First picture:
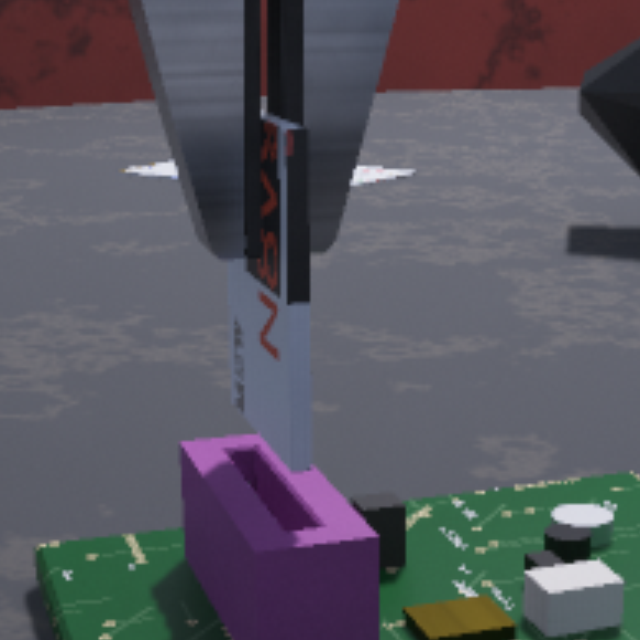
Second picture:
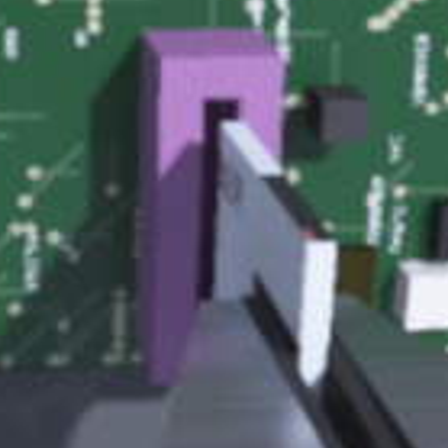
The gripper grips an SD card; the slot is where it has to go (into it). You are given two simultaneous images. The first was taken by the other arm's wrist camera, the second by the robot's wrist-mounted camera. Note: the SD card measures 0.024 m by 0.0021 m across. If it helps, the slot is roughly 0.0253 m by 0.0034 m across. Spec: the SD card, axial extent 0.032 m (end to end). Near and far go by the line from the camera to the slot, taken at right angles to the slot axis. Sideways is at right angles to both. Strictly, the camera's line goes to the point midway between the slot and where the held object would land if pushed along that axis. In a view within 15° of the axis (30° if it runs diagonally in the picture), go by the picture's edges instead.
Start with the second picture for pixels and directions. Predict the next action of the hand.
It's lined up and straight, so slide it straight in.

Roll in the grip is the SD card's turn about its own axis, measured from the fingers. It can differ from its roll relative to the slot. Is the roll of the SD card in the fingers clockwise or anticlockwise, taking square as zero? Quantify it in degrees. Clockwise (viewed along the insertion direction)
0 degrees

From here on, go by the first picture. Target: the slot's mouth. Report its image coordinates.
x=270, y=485

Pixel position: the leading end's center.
x=268, y=435

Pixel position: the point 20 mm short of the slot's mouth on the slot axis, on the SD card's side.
x=265, y=292

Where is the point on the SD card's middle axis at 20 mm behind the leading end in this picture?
x=264, y=238

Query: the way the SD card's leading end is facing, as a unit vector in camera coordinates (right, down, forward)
[-0.01, 0.96, 0.29]

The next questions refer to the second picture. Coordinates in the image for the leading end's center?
x=227, y=245

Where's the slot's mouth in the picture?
x=217, y=226

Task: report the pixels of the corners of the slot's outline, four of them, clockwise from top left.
x=204, y=101, x=239, y=100, x=228, y=343, x=195, y=344

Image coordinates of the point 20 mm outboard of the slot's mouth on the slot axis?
x=259, y=304

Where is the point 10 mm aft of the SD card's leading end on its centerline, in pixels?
x=248, y=284

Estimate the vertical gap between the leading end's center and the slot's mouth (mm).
5.3

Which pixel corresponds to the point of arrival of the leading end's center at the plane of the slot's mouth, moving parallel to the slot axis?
x=217, y=226

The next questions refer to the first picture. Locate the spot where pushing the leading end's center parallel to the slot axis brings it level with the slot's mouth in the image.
x=270, y=485

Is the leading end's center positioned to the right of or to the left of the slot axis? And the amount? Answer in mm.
0.0 mm

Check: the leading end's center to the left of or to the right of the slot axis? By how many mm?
0.0 mm
